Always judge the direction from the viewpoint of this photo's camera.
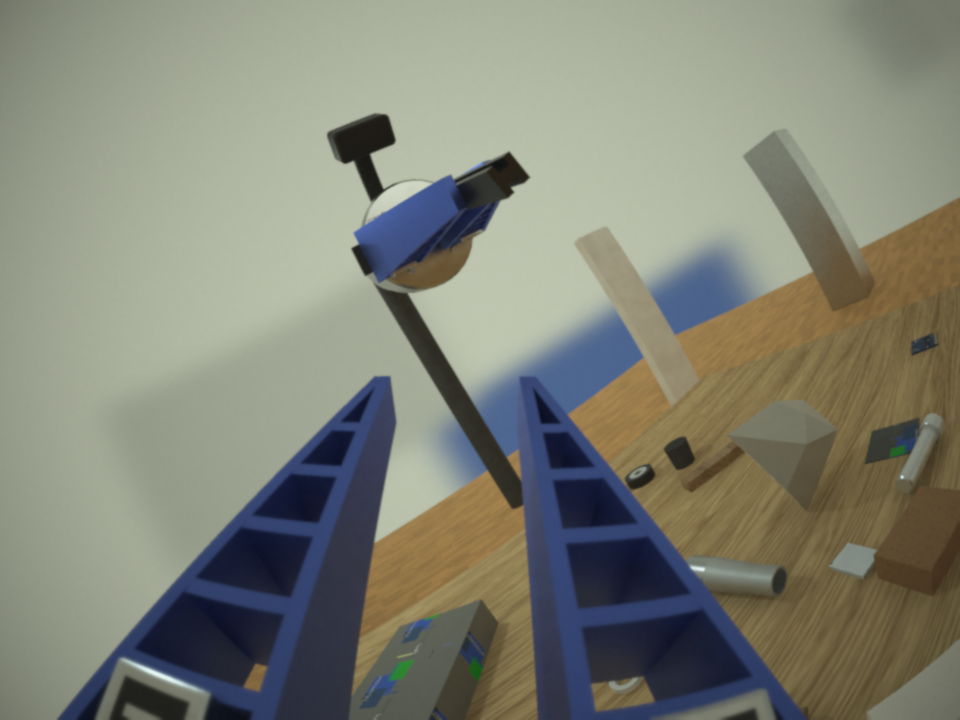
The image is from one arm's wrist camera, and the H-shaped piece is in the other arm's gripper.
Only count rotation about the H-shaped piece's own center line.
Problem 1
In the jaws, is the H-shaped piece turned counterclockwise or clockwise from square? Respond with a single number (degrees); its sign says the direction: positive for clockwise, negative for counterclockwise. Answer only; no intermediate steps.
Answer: -19
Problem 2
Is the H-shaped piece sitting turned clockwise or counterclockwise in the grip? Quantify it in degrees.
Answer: Counterclockwise, 19°
